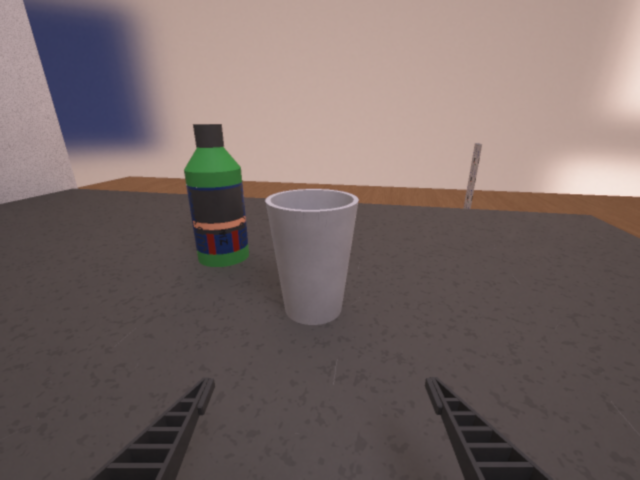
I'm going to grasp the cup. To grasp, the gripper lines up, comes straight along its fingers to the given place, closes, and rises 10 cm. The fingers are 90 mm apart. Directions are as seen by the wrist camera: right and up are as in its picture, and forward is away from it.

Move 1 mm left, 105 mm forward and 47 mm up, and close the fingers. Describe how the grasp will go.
It's held firmly, and lifts cleanly.

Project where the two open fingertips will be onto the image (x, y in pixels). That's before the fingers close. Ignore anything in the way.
[261, 257] and [377, 257]

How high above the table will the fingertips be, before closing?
52 mm

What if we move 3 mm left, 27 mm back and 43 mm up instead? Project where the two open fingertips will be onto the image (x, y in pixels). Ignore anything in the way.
[179, 291] and [442, 291]

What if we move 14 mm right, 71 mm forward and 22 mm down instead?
[272, 365] and [409, 364]

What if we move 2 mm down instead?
[215, 385] and [424, 384]
